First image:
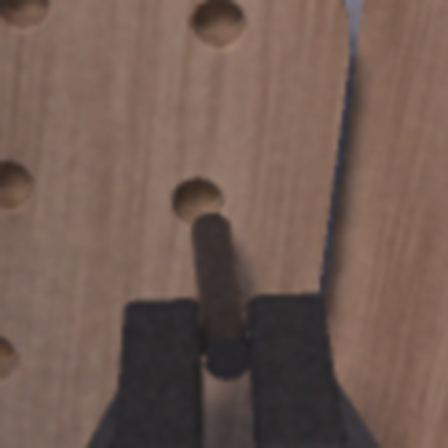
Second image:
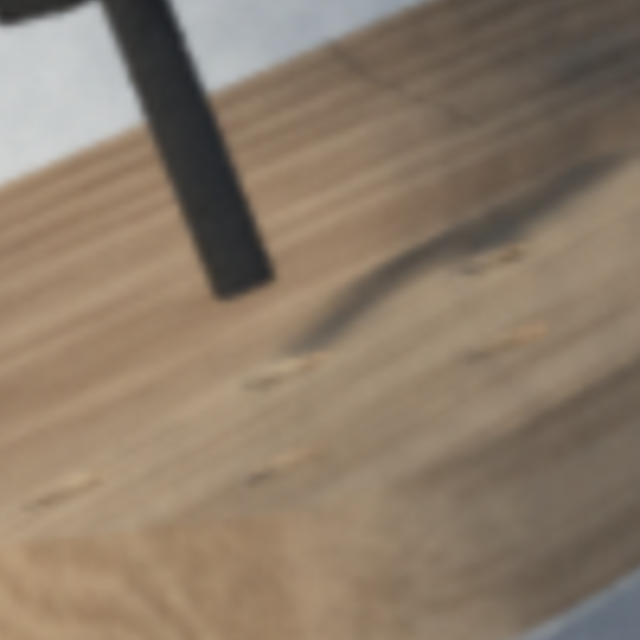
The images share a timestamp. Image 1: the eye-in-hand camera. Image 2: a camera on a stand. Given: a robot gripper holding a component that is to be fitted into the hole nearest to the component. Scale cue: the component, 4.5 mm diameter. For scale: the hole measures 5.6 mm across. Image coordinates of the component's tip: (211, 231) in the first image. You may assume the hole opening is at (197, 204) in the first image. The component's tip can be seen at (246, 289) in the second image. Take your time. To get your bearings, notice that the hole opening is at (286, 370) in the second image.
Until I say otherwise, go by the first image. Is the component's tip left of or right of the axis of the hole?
Right
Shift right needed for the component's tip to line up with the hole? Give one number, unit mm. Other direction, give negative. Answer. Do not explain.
-1.4
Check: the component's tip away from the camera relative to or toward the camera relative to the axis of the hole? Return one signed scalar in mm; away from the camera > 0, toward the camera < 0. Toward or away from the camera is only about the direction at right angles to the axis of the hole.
0.5
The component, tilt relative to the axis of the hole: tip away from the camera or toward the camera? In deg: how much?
Toward, 0.6 deg
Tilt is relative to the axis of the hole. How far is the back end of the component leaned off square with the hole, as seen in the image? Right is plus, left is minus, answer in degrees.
2.5°
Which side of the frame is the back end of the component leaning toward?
Right
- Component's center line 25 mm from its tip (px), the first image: (226, 349)
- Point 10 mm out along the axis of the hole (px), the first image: (198, 245)
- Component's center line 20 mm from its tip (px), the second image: (135, 2)
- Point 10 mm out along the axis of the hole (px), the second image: (235, 228)
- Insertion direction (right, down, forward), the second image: [0.30, 0.89, 0.35]
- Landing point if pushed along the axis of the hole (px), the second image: (275, 370)
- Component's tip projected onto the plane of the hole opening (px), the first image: (210, 208)
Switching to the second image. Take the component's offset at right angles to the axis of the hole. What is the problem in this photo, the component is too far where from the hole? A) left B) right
A
